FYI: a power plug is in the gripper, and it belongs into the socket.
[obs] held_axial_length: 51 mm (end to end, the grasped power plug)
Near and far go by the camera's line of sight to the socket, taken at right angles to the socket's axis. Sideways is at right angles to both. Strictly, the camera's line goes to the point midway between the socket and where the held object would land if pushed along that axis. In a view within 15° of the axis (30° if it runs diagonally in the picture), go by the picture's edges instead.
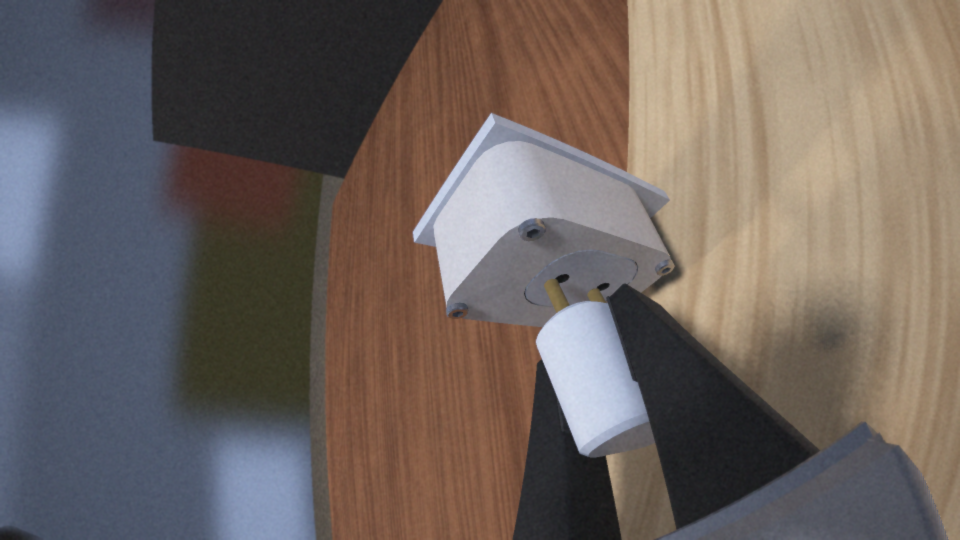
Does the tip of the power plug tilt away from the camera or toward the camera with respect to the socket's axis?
Away

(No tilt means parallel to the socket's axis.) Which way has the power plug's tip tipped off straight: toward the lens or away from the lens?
Away from the lens, by 5°.

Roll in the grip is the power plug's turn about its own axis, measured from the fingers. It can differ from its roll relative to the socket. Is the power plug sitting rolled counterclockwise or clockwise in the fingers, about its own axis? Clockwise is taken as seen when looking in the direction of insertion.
Counterclockwise

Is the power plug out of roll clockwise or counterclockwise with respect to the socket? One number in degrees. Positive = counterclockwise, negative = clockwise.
-2

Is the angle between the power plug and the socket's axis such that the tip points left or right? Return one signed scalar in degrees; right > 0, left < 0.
-7

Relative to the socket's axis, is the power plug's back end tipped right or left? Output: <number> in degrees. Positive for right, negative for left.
7

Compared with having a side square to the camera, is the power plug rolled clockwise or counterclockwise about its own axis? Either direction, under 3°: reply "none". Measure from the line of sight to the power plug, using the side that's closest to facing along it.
Counterclockwise

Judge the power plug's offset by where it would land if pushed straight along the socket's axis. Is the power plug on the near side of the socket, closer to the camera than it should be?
Yes

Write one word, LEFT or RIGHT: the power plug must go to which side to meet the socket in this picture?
RIGHT

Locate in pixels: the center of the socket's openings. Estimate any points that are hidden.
(583, 283)

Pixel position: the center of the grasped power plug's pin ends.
(572, 287)

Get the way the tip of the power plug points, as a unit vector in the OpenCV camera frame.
[-0.25, -0.73, 0.64]

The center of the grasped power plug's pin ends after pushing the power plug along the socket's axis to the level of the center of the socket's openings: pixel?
(570, 280)

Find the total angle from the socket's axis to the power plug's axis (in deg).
8°
